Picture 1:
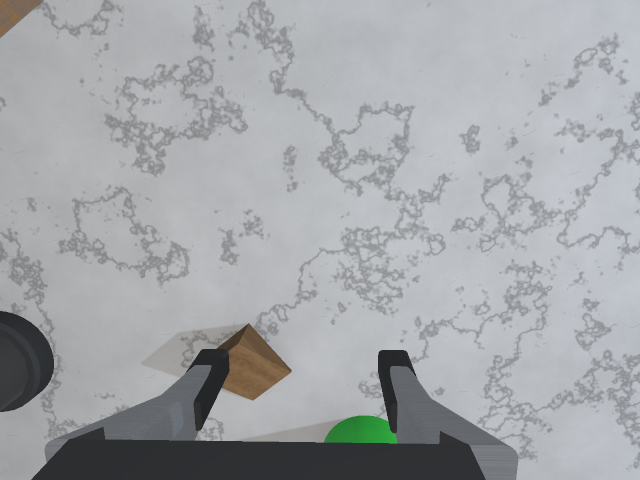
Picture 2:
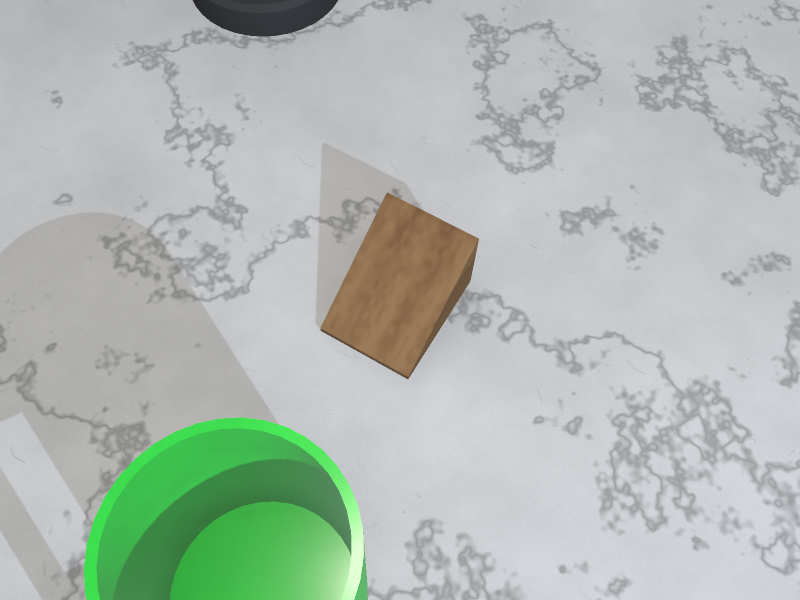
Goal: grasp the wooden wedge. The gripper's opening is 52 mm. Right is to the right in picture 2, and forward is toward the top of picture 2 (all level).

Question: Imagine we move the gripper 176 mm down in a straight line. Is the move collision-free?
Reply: Yes
